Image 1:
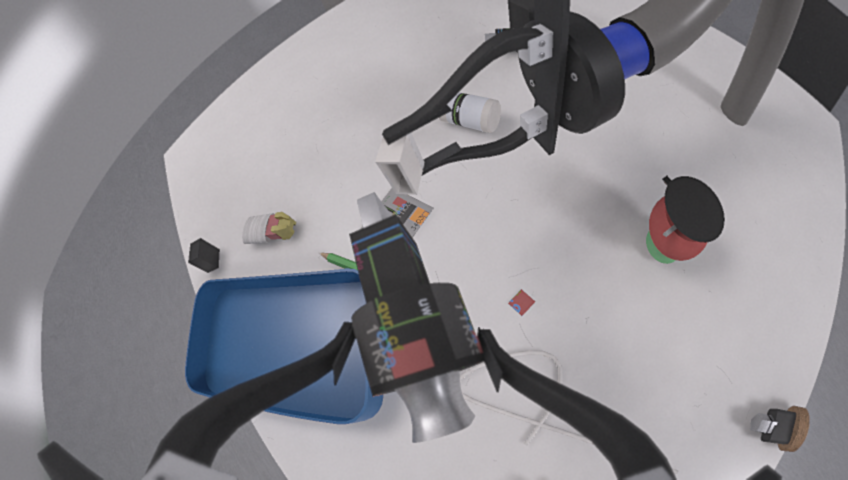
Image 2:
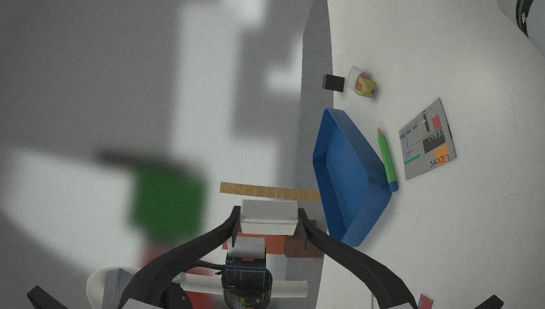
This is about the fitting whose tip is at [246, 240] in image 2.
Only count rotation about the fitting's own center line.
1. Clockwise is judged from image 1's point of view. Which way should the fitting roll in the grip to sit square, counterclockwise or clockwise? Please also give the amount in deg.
clockwise, 18°

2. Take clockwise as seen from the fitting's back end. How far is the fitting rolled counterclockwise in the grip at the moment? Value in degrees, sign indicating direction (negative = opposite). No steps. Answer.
18
